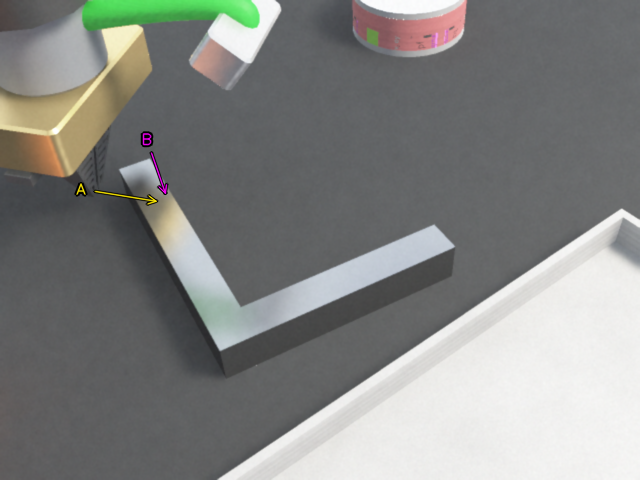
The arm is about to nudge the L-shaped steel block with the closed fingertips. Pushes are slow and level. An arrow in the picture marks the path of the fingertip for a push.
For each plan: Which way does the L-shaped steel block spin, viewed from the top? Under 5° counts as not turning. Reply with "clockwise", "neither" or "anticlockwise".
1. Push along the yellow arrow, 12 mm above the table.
clockwise
